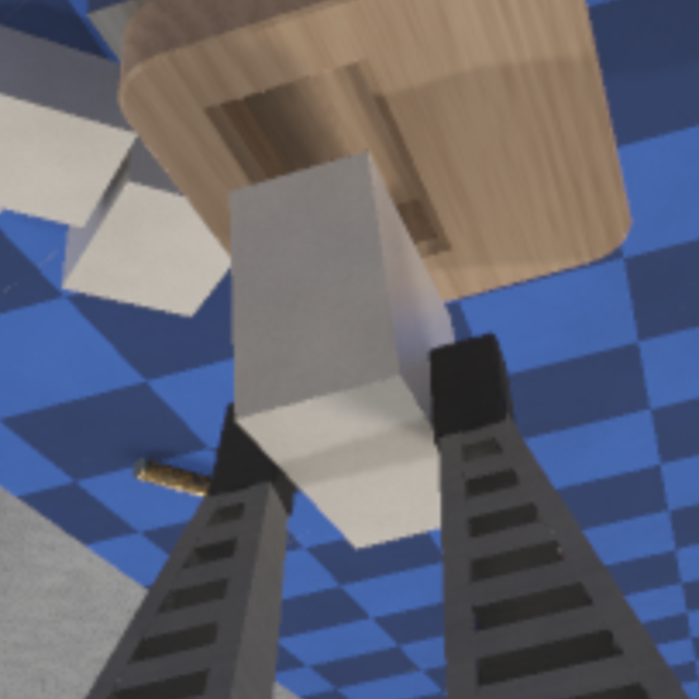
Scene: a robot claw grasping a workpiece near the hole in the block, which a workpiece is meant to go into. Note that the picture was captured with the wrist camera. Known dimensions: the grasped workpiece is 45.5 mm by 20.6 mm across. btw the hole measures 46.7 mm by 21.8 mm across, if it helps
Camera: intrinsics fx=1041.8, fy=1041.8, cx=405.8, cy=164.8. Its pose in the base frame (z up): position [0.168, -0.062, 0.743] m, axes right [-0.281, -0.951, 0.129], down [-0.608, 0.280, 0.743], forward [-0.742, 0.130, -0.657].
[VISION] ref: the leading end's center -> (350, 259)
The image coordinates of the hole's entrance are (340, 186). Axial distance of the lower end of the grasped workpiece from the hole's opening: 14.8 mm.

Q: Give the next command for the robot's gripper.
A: It's lined up and straight, so guide it straight in.
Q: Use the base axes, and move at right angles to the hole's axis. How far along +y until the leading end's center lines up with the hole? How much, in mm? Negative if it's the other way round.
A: 0.1
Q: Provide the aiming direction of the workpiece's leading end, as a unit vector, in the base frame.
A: [0.00, 0.00, -1.00]
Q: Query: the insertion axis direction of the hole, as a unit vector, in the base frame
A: [0.00, 0.00, -1.00]
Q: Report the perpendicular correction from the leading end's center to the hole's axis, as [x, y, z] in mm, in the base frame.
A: [0.5, 0.1, 0.0]
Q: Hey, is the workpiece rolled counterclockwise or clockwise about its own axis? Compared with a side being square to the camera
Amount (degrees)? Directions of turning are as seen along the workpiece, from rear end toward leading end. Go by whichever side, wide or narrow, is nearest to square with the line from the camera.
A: 15° counterclockwise
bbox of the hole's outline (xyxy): [220, 71, 439, 278]
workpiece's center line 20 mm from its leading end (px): (363, 371)
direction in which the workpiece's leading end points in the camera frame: [-0.13, -0.74, 0.66]
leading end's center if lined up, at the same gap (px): (348, 257)
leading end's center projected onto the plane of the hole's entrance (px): (341, 187)
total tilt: 0°
